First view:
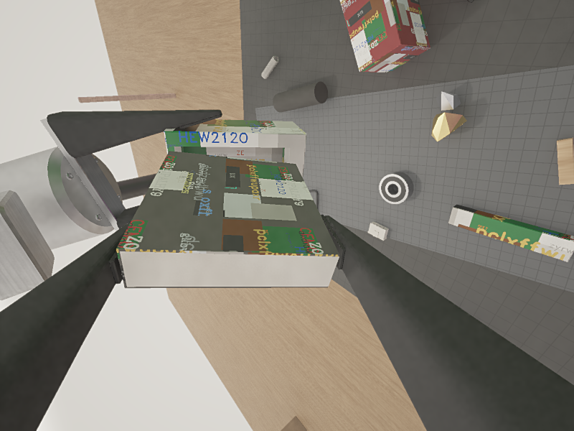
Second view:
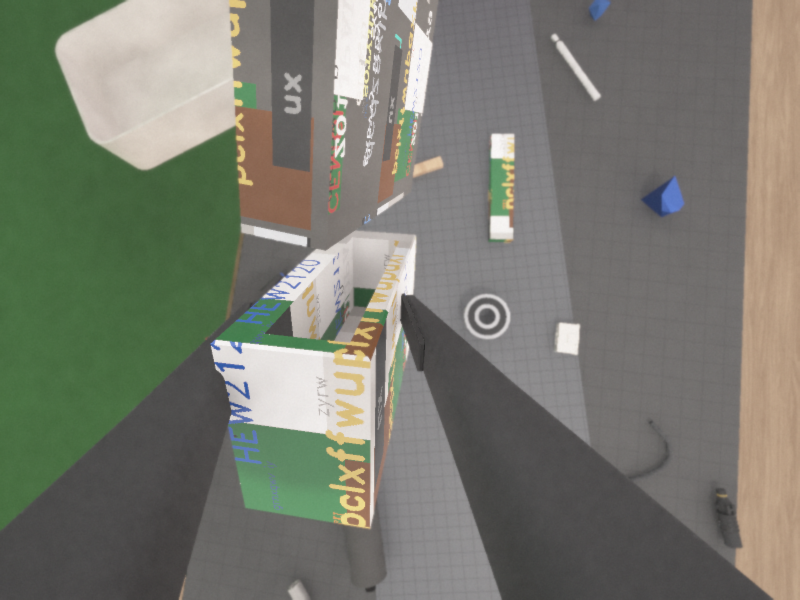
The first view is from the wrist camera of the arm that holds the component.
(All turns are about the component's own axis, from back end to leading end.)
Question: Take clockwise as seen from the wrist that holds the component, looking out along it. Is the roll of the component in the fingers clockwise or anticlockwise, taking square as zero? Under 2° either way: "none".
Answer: Clockwise

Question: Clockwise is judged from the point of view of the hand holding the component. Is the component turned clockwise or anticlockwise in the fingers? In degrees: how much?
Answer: Clockwise, 6°

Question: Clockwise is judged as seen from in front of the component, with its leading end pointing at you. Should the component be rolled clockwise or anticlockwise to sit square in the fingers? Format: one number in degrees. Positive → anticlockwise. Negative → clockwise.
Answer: -6

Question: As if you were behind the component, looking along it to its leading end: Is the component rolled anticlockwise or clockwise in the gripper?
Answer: Clockwise
